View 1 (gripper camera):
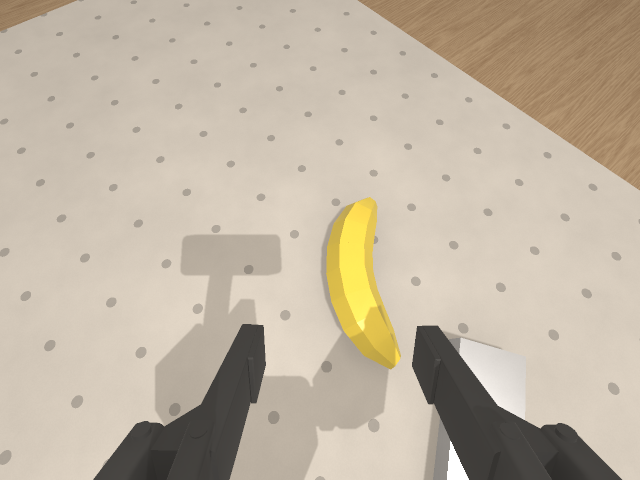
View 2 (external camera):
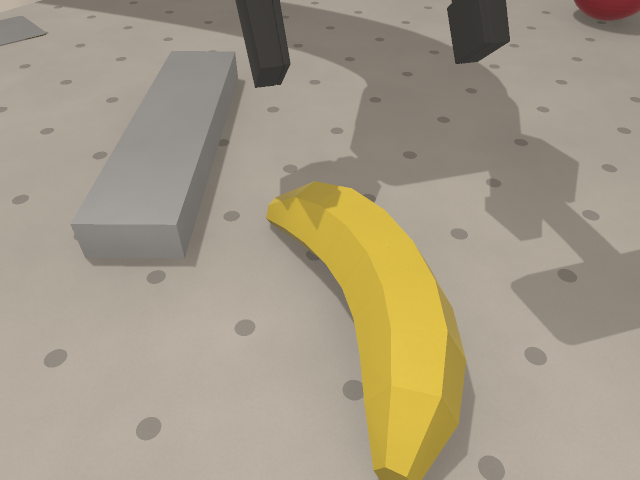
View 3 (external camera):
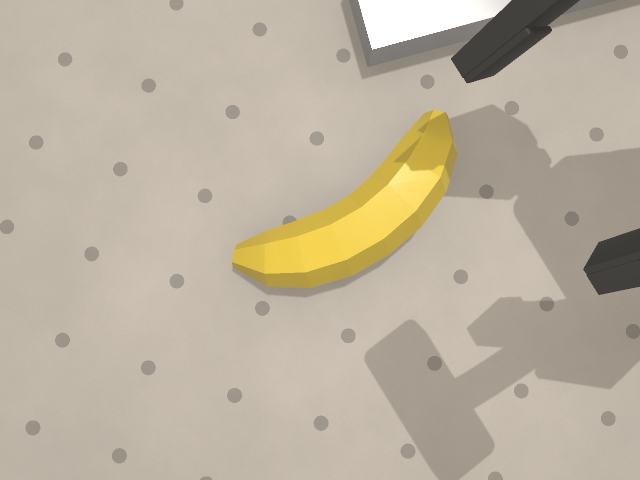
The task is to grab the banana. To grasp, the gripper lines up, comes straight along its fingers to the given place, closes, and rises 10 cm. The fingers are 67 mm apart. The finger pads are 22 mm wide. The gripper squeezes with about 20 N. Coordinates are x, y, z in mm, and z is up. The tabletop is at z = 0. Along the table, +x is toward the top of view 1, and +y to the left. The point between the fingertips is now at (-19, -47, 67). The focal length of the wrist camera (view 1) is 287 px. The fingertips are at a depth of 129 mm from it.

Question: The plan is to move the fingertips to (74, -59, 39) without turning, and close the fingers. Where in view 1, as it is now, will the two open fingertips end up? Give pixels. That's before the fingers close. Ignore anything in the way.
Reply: (299, 196) and (400, 197)

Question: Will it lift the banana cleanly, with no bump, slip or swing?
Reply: No.
